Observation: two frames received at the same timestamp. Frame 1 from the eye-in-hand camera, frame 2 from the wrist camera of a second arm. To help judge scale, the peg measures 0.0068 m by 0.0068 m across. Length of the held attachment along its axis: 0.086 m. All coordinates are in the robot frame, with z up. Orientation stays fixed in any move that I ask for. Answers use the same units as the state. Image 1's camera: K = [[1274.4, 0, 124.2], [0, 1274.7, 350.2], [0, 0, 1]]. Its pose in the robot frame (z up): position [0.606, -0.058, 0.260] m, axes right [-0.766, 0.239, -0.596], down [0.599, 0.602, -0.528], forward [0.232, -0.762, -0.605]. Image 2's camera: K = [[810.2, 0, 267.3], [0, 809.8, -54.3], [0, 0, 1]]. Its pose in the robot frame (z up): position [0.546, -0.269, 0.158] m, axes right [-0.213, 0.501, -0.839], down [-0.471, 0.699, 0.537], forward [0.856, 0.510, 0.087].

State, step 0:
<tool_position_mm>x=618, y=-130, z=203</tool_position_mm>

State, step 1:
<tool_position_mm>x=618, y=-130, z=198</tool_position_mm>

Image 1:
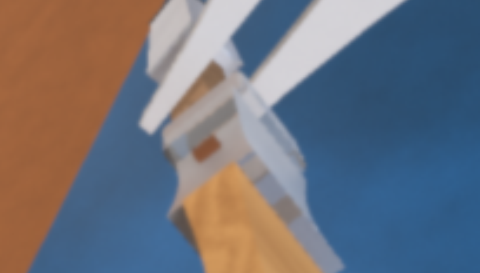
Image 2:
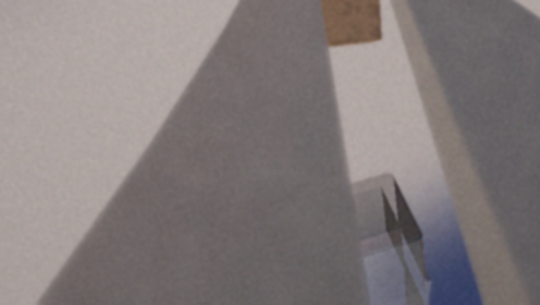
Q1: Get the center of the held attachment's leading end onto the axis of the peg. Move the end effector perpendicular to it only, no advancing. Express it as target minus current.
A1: x=3, y=0, z=0
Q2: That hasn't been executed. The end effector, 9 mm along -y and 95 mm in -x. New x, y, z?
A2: x=523, y=-139, z=198
